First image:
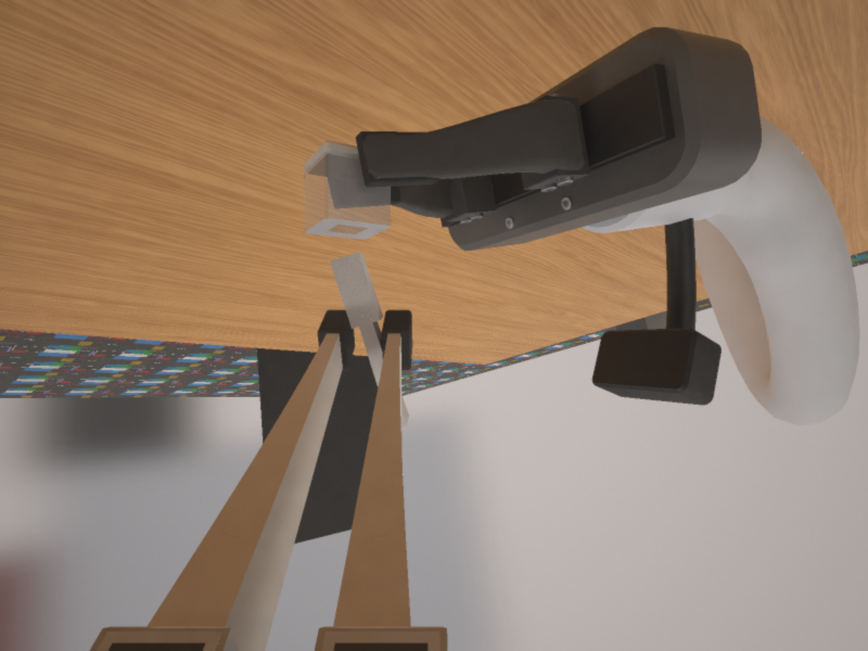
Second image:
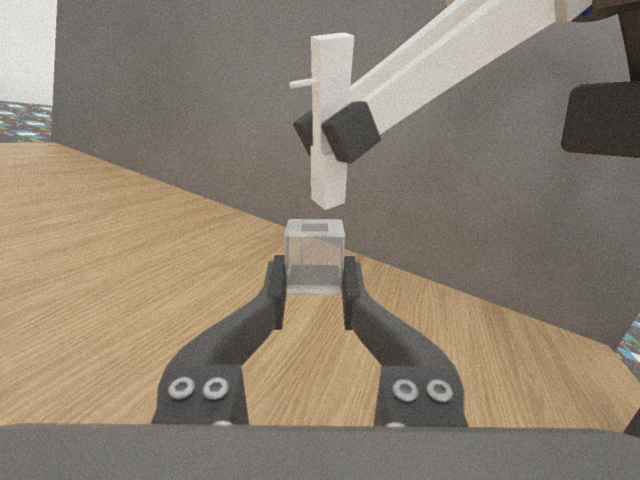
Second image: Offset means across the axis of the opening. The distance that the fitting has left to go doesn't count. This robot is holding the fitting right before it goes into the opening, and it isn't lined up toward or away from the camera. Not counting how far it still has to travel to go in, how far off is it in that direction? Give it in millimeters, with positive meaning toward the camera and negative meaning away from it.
-2 mm
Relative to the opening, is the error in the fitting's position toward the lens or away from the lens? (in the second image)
Away from the lens
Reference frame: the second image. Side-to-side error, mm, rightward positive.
5 mm
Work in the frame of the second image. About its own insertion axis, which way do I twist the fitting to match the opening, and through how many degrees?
Clockwise, through 33 degrees.
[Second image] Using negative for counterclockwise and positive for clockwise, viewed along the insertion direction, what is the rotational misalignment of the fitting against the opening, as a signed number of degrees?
-33°
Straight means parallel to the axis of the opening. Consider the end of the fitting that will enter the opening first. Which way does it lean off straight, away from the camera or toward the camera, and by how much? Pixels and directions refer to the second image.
Away from the camera, 19°
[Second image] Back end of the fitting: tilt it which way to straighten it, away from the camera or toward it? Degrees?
Away from the camera, 19°
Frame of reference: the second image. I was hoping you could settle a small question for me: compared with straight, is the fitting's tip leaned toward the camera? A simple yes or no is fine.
No
